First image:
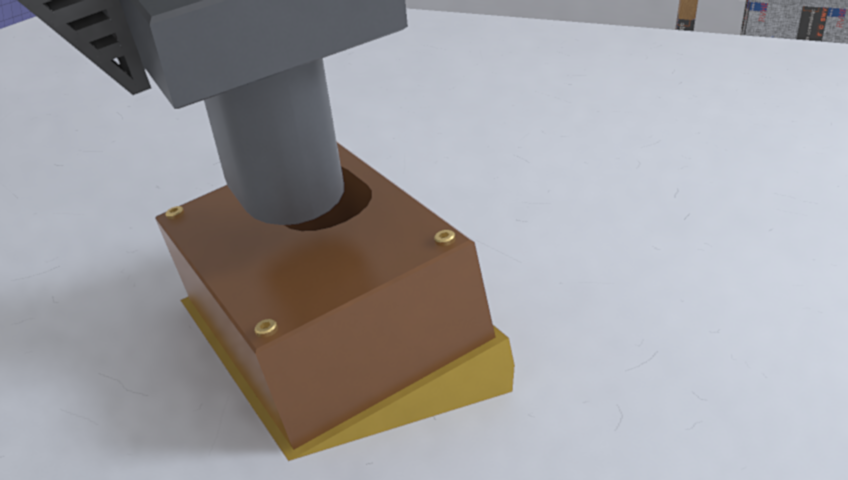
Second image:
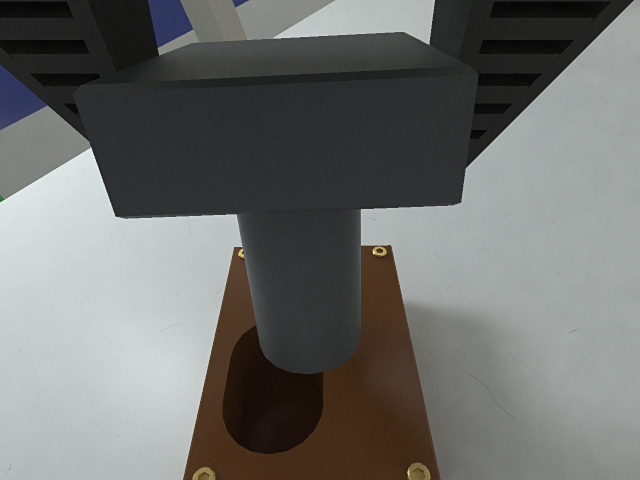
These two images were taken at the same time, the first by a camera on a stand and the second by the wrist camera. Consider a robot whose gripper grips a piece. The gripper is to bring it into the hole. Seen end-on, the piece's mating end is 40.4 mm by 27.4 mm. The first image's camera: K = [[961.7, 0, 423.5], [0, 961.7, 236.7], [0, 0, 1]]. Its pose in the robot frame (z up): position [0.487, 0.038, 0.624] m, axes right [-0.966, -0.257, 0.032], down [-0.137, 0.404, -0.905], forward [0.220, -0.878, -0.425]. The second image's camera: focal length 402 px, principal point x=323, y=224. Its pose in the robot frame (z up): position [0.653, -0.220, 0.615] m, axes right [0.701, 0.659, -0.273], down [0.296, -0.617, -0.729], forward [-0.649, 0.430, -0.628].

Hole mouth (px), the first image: x=316, y=195
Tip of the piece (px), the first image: x=283, y=179
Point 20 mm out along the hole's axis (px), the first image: x=297, y=136
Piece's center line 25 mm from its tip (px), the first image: x=266, y=102
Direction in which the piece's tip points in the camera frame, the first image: [0.08, 0.75, 0.65]
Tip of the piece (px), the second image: x=311, y=315
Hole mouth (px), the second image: x=275, y=377
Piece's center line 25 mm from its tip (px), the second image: x=304, y=241
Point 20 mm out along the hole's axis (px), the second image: x=269, y=337
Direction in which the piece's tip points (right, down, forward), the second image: [0.05, 0.87, 0.50]
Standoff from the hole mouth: 14.7 mm
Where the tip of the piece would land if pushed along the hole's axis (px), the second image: x=312, y=345
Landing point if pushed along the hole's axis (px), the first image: x=298, y=224
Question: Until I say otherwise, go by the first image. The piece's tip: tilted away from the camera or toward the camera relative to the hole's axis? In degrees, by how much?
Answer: 9° away
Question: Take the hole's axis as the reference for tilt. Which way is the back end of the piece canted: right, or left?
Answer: It's canted right.
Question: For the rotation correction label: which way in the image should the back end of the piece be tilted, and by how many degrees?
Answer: Left, 5°
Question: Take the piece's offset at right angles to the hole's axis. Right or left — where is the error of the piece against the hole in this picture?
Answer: Left
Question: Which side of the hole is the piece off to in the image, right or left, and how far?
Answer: Left, 7.5 mm
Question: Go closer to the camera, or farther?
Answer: Farther.
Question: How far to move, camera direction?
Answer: 12.9 mm away from the camera.
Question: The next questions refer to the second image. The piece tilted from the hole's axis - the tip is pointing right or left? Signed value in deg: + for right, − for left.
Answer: 1
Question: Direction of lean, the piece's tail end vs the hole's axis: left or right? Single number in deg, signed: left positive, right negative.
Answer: 1
